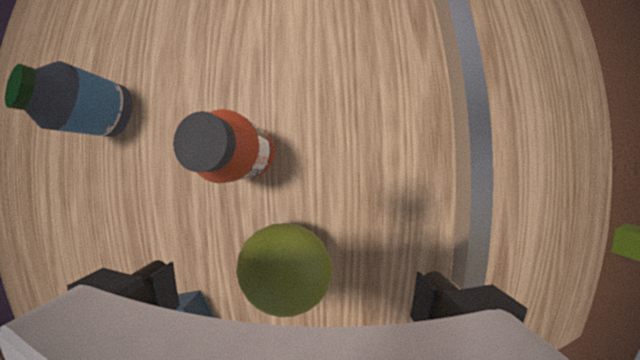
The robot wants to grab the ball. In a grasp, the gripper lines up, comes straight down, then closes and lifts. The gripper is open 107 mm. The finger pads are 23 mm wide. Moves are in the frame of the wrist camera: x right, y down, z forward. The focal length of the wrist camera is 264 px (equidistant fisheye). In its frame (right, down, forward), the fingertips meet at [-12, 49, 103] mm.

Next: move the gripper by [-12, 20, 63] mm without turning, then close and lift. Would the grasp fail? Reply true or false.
false

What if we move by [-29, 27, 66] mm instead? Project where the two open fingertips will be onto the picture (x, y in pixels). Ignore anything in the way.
[190, 281] and [337, 292]

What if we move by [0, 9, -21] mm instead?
[156, 320] and [427, 335]

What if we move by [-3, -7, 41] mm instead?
[204, 249] and [385, 256]

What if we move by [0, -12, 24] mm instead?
[196, 248] and [399, 255]

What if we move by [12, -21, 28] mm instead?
[218, 230] and [420, 235]

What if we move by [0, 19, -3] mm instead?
[180, 321] and [410, 332]

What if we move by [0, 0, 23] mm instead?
[197, 269] and [398, 276]
